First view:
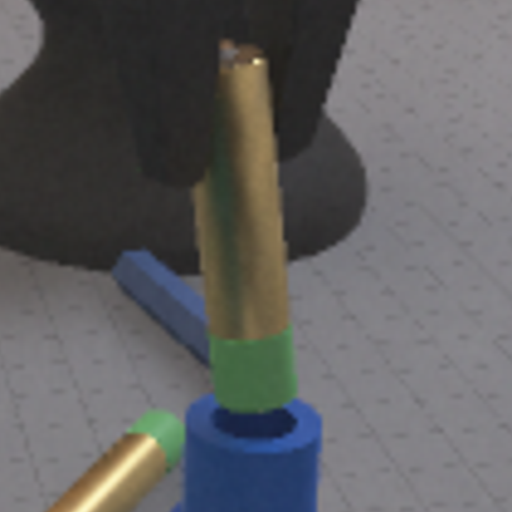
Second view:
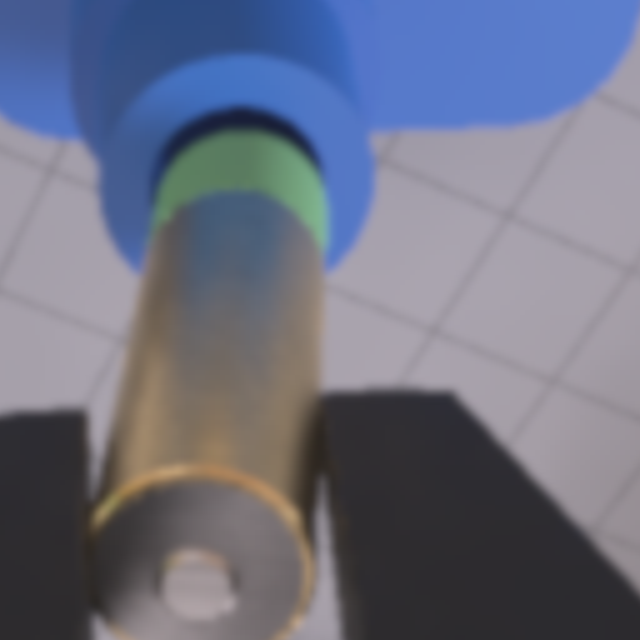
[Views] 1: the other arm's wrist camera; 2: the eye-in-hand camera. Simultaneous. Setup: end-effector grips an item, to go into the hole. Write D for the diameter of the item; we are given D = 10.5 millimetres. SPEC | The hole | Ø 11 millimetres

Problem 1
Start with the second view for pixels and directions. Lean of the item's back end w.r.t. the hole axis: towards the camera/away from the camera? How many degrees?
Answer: towards, 7 degrees
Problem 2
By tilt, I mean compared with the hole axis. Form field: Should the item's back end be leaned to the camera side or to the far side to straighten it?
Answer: The back end should be leaned 7° to the far side.
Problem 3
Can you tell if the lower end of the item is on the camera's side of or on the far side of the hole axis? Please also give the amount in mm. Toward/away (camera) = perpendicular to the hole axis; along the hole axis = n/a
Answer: 0 mm
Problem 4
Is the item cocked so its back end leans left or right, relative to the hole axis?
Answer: left
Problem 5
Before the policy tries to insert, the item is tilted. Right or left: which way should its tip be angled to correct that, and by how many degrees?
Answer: Left, 5 degrees
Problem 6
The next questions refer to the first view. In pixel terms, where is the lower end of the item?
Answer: (256,396)
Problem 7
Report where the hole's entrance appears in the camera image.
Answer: (253,419)
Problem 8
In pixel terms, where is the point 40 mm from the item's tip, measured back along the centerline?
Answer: (225,89)
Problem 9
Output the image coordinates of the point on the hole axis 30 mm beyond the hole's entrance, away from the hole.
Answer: (266,195)
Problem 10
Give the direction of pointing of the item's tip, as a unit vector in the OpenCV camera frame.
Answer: [0.12, 0.94, 0.31]
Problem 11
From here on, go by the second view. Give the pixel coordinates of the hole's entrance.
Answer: (236,187)
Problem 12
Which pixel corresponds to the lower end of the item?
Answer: (241,212)
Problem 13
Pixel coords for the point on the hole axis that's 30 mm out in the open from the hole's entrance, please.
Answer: (264,453)
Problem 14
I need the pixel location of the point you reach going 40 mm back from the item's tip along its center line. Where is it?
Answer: (203,531)
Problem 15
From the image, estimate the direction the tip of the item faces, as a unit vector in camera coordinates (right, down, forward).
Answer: [0.12, -0.55, 0.83]
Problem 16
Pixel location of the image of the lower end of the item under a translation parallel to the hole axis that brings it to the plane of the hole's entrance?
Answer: (238,188)
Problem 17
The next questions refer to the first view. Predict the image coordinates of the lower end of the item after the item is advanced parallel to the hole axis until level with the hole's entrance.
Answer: (255,419)
